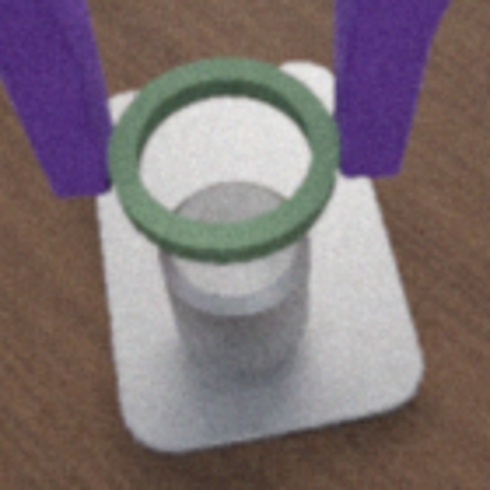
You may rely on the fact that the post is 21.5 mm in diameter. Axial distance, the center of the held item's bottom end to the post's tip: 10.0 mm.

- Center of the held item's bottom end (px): (225, 166)
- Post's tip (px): (233, 238)
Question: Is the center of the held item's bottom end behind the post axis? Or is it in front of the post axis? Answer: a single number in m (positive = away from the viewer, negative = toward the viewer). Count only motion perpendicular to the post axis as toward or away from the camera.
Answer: 0.005
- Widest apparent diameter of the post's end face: 127 px
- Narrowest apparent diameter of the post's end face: 110 px
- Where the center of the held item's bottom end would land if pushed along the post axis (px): (229, 205)
